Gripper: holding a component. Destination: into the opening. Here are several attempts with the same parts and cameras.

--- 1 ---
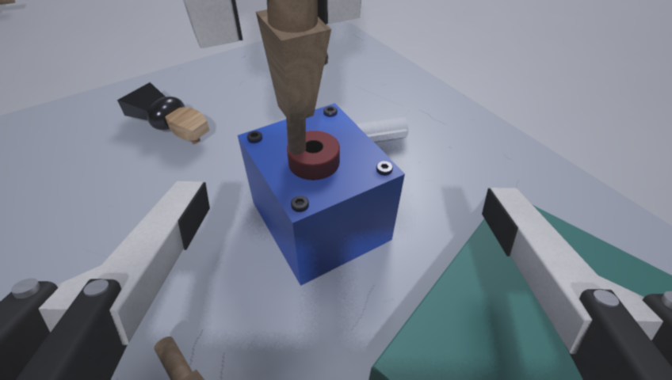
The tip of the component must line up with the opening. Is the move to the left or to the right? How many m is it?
0.006 m right

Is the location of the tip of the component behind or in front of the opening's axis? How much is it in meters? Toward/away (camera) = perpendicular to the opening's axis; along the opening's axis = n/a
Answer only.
0.002 m in front

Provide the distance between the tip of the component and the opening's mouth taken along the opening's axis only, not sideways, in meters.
0.002

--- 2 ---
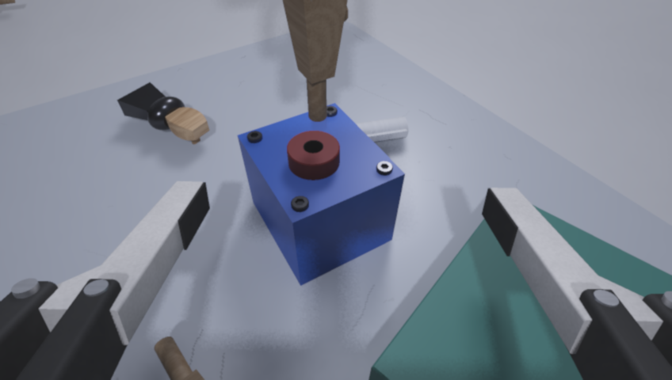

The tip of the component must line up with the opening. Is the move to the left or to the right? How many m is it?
0.002 m left

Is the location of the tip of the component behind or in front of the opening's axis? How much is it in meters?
0.003 m behind

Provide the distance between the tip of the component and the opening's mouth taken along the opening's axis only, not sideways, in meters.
0.011

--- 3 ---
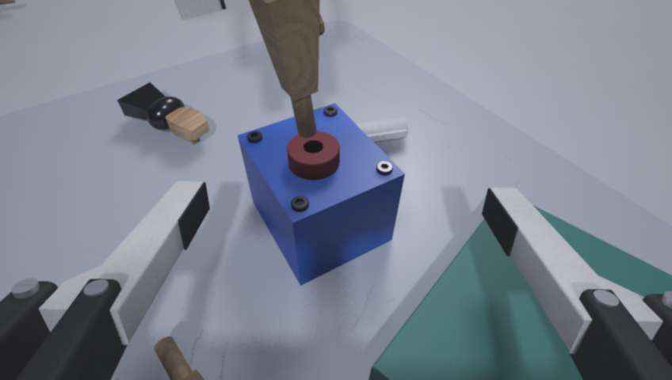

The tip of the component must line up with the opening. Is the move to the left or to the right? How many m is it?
0.002 m right

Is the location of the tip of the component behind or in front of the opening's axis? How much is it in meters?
0.003 m in front

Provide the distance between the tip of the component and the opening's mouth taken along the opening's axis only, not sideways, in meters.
0.009

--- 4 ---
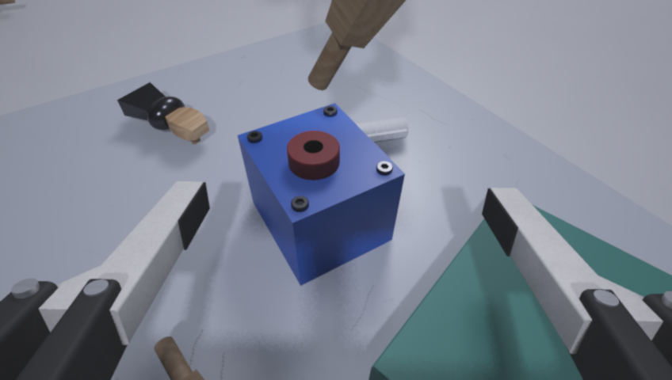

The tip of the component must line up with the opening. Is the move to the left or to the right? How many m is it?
0.002 m left

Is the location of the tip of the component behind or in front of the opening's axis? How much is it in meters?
0.007 m in front

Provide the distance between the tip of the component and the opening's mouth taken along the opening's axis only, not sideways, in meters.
0.030
